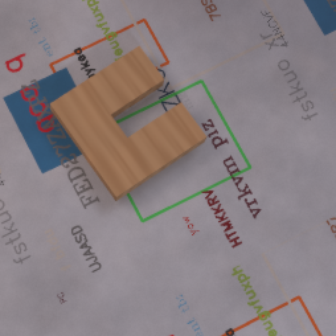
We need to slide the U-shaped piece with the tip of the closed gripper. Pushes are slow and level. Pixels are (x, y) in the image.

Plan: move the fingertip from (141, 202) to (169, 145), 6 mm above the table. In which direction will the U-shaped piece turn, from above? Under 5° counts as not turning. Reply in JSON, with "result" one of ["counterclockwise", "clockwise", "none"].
{"result": "counterclockwise"}
